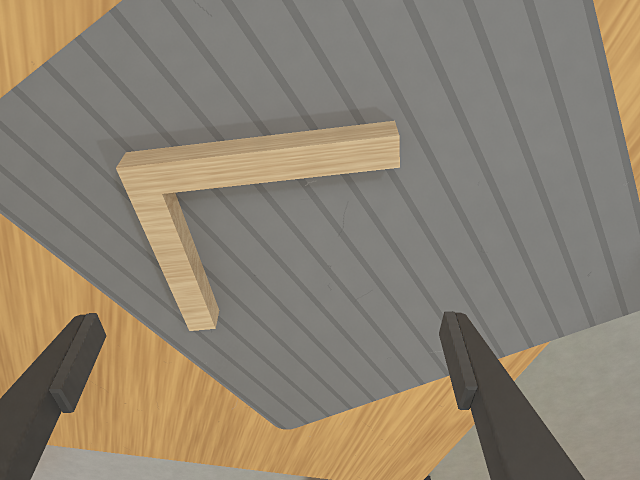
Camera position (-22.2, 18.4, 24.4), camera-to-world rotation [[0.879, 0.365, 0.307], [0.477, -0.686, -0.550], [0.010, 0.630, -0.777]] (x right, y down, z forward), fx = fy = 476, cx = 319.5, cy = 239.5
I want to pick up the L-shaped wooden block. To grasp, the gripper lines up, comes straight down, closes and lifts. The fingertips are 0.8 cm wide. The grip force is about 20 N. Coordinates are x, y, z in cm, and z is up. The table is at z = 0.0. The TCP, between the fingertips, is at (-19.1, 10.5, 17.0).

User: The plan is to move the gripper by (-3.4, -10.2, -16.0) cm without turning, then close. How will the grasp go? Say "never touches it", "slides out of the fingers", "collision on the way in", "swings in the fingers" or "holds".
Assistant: holds

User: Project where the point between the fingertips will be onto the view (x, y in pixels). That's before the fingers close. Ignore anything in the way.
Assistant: (164, 198)

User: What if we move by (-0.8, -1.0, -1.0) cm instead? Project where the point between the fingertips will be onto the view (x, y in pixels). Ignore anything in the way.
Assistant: (231, 306)

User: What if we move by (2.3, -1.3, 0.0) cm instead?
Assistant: (329, 380)
